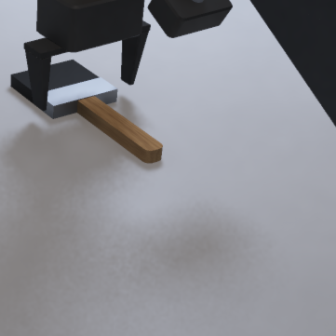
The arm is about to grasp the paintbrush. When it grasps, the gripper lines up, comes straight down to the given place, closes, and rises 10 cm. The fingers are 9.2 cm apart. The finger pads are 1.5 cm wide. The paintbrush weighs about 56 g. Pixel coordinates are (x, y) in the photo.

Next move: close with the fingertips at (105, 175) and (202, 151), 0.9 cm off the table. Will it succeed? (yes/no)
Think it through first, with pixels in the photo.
Way in: clear.
Between the pads: nothing. They close 0.5 cm to the side of it.
Answer: no
